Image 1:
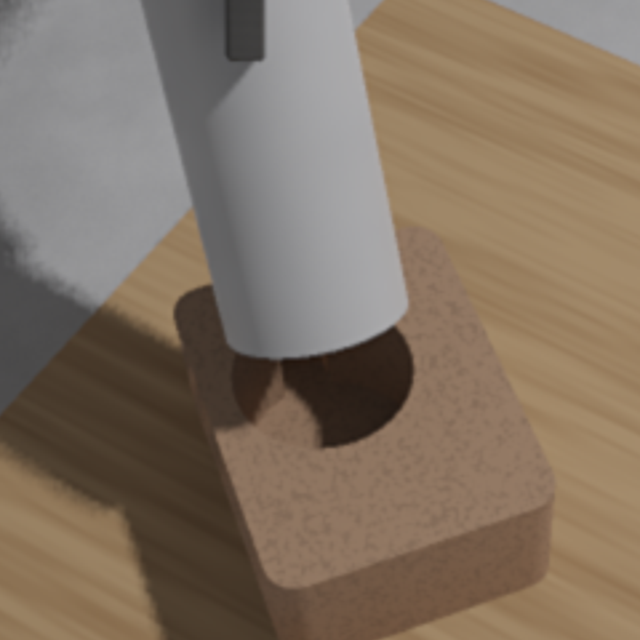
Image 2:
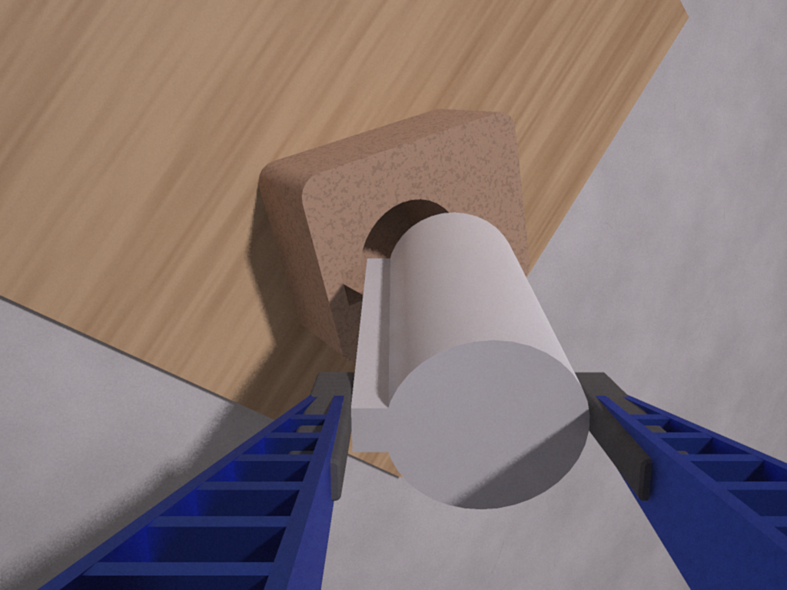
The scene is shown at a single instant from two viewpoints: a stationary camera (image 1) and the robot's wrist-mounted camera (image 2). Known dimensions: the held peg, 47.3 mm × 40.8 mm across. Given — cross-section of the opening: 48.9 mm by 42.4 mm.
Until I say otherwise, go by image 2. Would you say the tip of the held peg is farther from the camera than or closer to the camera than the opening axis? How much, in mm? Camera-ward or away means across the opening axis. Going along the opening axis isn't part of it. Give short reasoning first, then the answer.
Image 2: tip at (451,274), opening at (413,260)
Image 1: tip at (317,318), opening at (323,371)
Let g be the gap along the axis, d the offset away from image 2's camera, and s the offset downward in image 2
s ≈ -0.5 mm
In image 2 it looks 12.9 mm out along the axis: 0.6 g + 0.8 d = 12.9
In image 1 it looks 11.9 mm out along the axis: 0.58 g - 0.73 d + 0.38 s = 11.9
Solving: g = 21.2 mm, d = 0.3 mm
=> 0.3 mm farther
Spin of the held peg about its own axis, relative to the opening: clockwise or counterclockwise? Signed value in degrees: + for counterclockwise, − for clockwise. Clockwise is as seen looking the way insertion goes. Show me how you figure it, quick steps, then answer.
Across its tip, its midline runs from (377,274) to (525,274)
Matched to the opening, that would run from (379,287) to (525,260)
So it's rolled about 12° clockwise
=> -12
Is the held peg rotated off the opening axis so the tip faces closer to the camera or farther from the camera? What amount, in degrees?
27 degrees farther
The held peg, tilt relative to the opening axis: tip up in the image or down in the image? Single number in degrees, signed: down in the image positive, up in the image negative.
-18
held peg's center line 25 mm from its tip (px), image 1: (293,212)
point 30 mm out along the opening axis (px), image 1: (312,293)
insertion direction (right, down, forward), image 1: [-0.04, 0.56, 0.83]
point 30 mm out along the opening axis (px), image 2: (467,282)
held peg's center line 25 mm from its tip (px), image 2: (459,307)
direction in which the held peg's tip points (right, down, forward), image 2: [0.00, -0.41, 0.91]
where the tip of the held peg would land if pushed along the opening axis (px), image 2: (414,259)
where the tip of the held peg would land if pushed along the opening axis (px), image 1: (324,373)
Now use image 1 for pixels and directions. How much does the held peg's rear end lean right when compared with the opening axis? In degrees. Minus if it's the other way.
-5
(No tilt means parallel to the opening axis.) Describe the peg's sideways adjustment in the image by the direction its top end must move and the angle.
Right, 5°
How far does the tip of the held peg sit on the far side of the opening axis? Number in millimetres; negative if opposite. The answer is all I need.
-0.5
